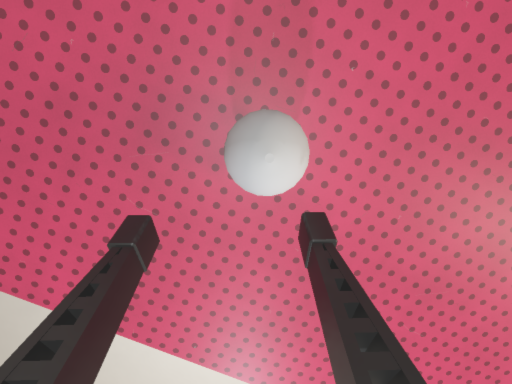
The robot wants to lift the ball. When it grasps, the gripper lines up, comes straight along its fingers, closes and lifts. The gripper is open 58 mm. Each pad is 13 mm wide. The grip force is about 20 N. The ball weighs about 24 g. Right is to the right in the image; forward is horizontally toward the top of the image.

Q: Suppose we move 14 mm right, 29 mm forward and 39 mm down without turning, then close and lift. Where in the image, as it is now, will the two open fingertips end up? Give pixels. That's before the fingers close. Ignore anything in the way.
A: (206, 149) and (313, 148)

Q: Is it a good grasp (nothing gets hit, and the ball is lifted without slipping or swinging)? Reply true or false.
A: true
